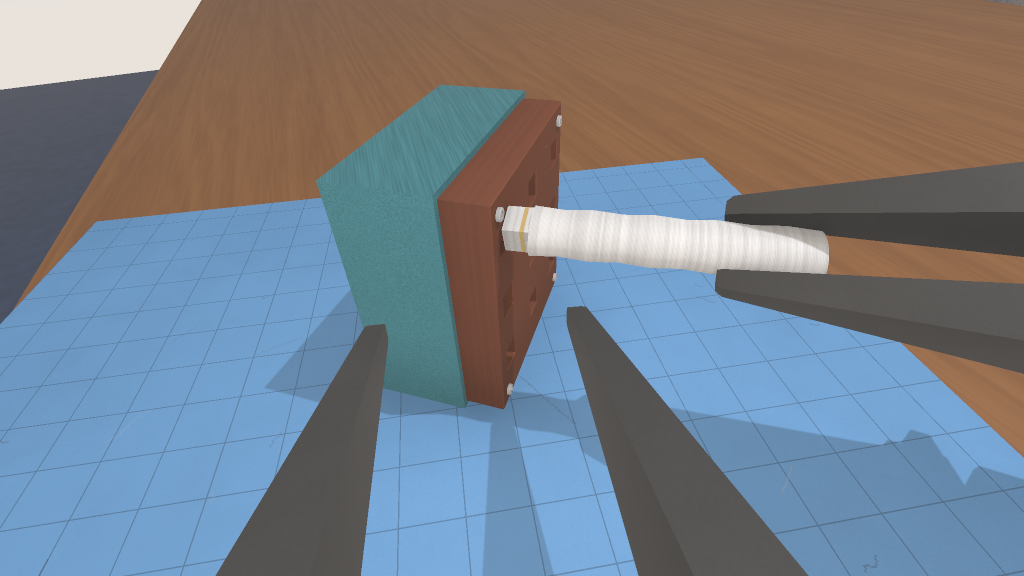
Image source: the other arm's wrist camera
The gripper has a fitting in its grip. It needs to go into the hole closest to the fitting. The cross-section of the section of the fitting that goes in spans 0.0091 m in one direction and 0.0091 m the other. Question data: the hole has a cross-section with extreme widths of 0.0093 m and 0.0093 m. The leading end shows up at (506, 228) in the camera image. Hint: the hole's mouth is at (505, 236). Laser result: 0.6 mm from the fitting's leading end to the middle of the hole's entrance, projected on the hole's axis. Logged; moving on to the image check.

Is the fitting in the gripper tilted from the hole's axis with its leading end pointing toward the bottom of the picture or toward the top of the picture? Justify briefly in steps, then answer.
Leading end at (506, 228)
50 mm back along its center line: (687, 244)
If it were straight, that would be at (687, 254)
The difference has a component of 10.2 px toward the top of the picture
At about 3.8 px/mm, that's 10.2 / 3.8 = 2.7 mm
Its rear end leans asin(2.7 / 50) = 3° that way, so its leading end points toward the bottom of the picture
=> down

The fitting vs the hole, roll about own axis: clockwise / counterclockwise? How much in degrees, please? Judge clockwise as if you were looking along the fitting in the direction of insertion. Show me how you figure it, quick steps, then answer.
Across its leading end, its midline runs from (503, 239) to (509, 216)
Matched to the hole, that would run from (503, 236) to (509, 220)
So it's rolled about 17° counterclockwise
=> 17° counterclockwise

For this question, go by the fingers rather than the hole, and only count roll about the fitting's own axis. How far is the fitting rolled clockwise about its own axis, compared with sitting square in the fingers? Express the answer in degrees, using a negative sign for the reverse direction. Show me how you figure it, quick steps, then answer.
Across its leading end, its midline runs from (503, 239) to (509, 216)
Square in the fingers, that would run from (504, 242) to (509, 214)
So it's rolled about 17° clockwise
=> 17

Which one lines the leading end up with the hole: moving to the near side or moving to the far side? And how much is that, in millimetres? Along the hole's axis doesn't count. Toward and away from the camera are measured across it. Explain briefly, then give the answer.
Leading end at (506, 228), hole at (505, 236)
Gap along the axis ≈ 0.6 mm
Pushed straight in, it lands at (504, 227)
Its miss has a component of 1.9 px to the near side
Scale that way ≈ 0.98 px/mm
Offset = 1.9 / 0.98 = 1.9 mm
=> 1.9 mm to the far side

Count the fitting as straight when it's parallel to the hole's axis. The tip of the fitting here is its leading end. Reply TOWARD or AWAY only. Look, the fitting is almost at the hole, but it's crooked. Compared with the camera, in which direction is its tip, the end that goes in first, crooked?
TOWARD

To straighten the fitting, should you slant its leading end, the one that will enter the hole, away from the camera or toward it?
away
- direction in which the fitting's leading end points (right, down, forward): [-0.97, -0.11, 0.20]
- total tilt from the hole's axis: 5°
